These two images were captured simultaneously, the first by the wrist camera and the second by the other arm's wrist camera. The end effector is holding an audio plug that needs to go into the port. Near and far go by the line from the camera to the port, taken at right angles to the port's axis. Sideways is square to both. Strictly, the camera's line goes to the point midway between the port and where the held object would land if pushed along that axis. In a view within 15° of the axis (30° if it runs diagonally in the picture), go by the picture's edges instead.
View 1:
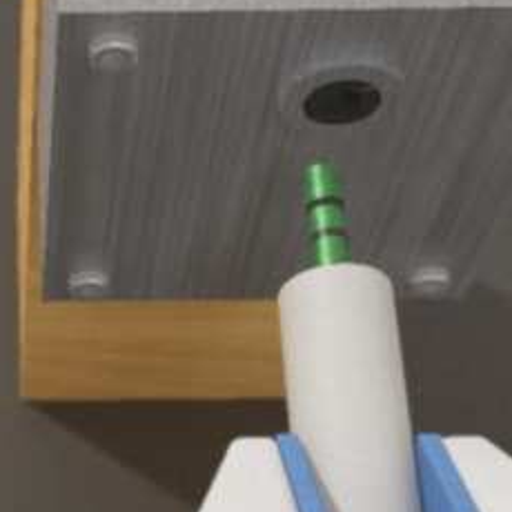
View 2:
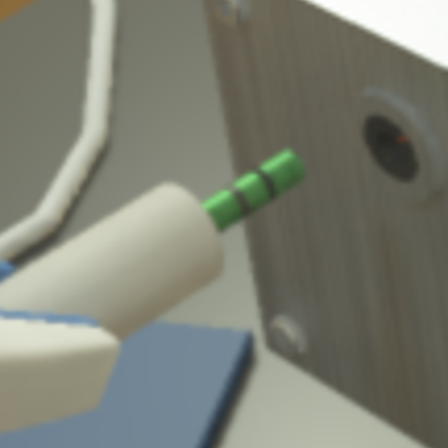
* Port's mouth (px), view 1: (341, 102)
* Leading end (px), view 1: (320, 170)
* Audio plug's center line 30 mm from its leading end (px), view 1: (352, 448)
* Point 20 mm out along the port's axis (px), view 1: (361, 278)
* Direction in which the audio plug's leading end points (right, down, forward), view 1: [0.00, -0.89, 0.46]
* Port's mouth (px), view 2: (390, 148)
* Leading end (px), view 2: (296, 164)
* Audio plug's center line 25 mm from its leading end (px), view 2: (97, 289)
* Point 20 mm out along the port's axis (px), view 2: (244, 255)
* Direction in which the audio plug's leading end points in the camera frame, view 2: [0.69, -0.37, 0.63]
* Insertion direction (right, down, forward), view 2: [0.68, -0.42, 0.60]
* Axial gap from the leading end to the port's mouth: 9.5 mm
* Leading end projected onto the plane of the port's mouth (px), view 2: (364, 115)
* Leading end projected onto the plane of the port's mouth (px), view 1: (312, 88)
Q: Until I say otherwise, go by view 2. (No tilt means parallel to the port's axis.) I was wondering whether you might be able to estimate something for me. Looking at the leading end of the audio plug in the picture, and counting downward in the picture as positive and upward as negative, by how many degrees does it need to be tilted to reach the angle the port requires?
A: -3°
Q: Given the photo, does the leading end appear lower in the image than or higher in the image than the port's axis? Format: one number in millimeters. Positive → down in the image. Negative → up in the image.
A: -4.2
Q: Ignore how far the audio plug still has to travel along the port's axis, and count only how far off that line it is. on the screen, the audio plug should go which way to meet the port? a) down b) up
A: a
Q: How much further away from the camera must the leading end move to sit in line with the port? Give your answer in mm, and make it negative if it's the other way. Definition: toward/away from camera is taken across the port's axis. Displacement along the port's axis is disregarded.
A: -0.5
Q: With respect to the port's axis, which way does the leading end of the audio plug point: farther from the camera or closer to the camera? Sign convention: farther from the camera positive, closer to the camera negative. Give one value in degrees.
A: 2
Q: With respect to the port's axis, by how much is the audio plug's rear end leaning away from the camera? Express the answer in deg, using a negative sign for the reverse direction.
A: -2
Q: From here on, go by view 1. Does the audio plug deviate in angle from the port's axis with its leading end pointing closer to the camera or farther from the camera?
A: Farther
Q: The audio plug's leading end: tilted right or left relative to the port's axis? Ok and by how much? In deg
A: Left, 1 deg
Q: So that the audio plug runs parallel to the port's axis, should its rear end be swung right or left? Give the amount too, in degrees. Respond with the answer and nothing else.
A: Left, 1 deg
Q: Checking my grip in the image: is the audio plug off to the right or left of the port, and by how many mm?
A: Left, 2.7 mm
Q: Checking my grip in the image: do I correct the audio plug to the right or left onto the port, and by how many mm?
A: Right, 2.7 mm
